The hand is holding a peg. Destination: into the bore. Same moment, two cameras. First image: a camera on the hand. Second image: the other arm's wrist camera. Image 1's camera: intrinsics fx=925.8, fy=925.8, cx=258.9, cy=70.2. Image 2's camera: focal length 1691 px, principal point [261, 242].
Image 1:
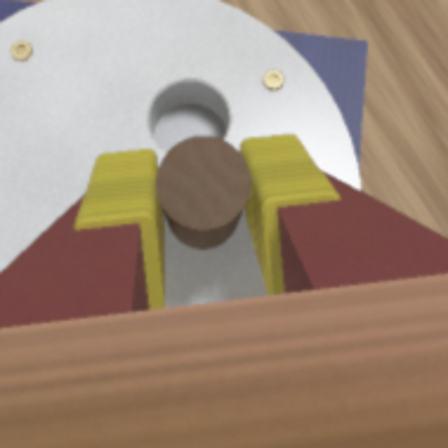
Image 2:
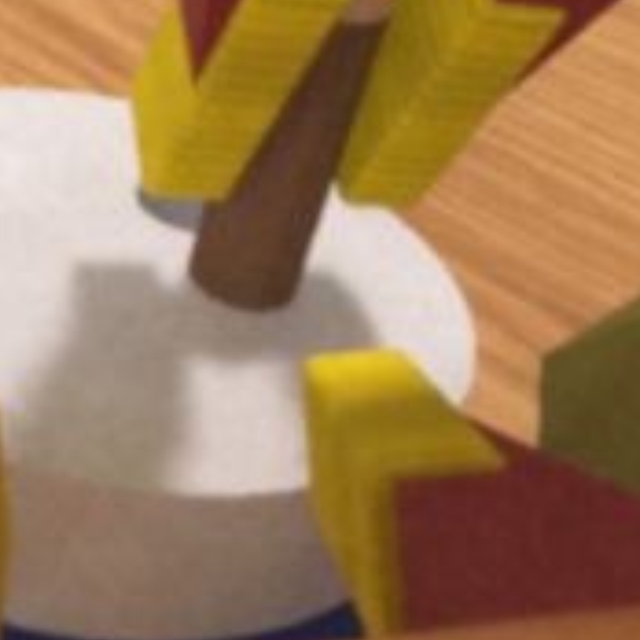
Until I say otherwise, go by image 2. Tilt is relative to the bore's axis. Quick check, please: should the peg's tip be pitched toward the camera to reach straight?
Yes

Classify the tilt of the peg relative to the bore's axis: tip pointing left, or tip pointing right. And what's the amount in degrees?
1.8° left

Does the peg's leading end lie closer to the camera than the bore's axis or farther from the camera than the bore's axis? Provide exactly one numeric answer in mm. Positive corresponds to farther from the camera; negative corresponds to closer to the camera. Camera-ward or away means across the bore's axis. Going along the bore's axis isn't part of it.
-16.8

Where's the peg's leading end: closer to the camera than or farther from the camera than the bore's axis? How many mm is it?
16.8 mm closer
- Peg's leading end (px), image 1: [203, 212]
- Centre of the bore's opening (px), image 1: [189, 117]
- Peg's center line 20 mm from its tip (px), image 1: [203, 198]
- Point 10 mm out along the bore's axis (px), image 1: [188, 101]
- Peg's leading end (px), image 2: [242, 276]
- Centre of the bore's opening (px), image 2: [194, 202]
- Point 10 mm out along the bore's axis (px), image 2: [211, 135]
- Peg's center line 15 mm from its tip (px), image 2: [274, 175]
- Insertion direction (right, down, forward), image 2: [-0.23, 0.85, 0.48]
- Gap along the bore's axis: 0.7 mm
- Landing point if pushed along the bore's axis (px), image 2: [240, 281]
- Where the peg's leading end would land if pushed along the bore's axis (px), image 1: [203, 212]
